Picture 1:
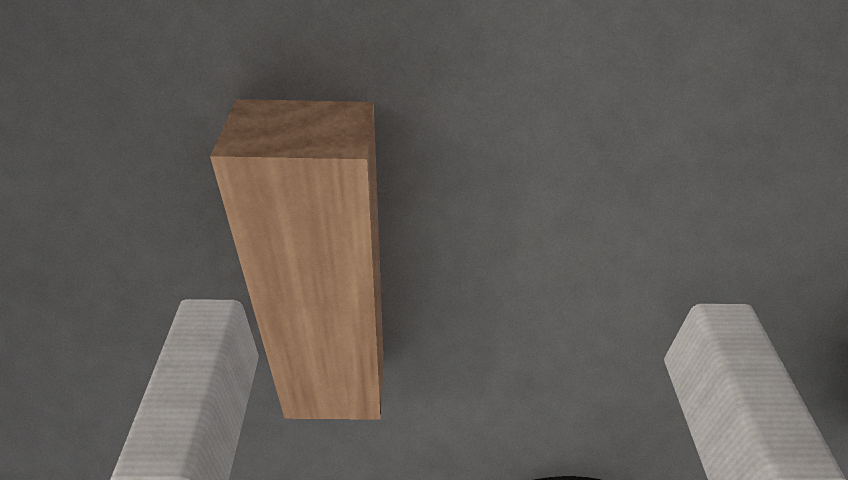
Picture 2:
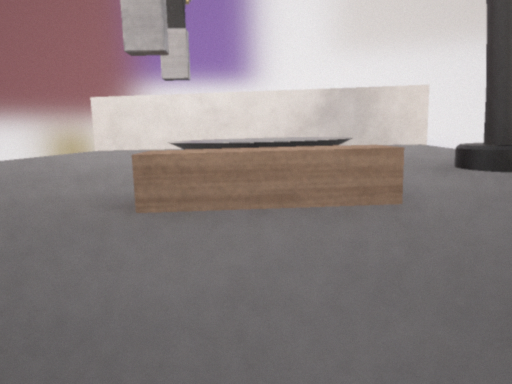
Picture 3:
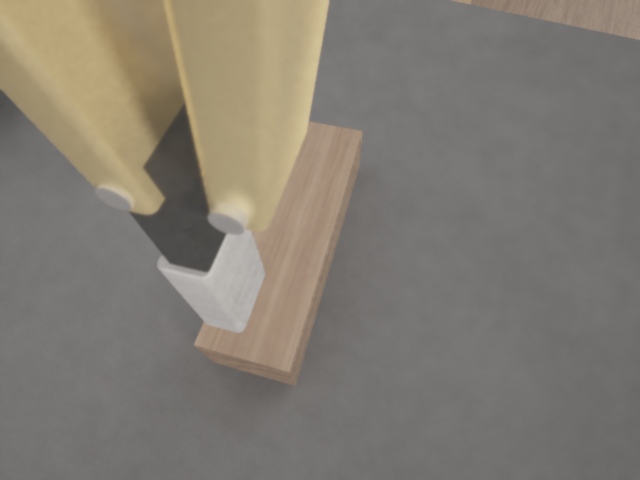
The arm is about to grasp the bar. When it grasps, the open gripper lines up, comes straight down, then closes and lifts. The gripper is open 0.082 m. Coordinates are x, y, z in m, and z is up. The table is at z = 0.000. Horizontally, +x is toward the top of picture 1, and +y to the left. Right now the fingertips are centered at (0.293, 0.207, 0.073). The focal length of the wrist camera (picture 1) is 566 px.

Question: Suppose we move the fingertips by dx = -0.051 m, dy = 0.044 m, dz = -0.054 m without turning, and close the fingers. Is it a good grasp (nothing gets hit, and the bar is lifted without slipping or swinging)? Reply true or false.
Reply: true

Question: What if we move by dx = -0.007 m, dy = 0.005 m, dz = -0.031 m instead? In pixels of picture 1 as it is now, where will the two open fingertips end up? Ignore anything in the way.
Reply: (264, 243) and (604, 246)

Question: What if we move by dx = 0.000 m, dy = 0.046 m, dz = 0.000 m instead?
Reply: (12, 329) and (438, 332)

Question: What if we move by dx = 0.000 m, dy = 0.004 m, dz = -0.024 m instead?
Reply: (254, 244) and (621, 248)

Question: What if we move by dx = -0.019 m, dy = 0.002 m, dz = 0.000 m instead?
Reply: (262, 383) and (641, 385)

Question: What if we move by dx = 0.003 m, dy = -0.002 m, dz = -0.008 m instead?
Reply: (266, 287) and (677, 290)

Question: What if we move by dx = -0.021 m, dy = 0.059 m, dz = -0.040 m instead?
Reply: (79, 258) and (386, 261)
